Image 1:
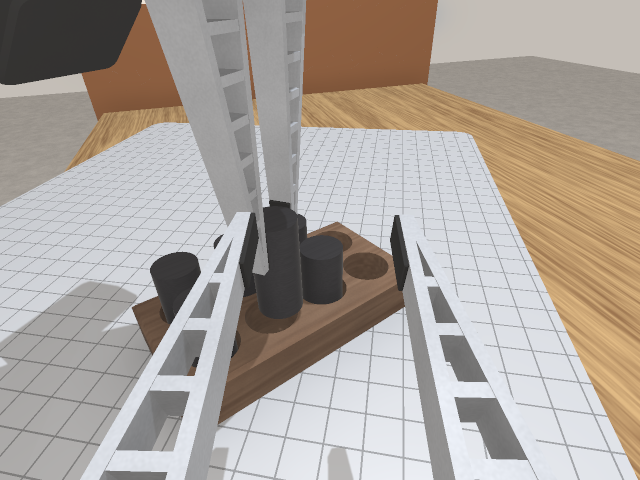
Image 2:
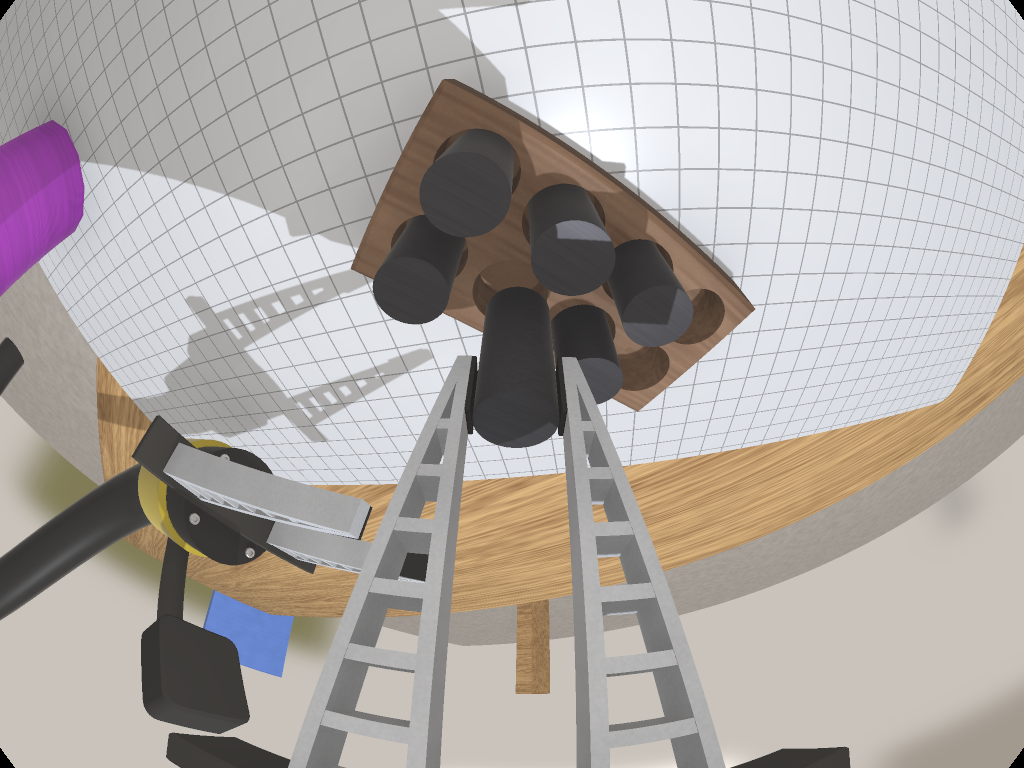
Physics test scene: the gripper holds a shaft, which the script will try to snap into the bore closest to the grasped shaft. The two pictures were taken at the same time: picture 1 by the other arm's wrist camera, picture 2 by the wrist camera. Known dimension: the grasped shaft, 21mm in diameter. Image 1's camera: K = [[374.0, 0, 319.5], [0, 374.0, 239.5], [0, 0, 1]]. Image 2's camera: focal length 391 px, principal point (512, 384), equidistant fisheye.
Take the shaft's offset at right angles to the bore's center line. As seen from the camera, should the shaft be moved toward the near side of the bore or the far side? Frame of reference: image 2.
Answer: near

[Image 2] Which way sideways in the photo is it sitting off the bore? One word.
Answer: right

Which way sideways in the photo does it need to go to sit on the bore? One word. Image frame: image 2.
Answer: left

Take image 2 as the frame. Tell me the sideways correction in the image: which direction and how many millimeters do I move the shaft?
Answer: Left, 2.7 mm
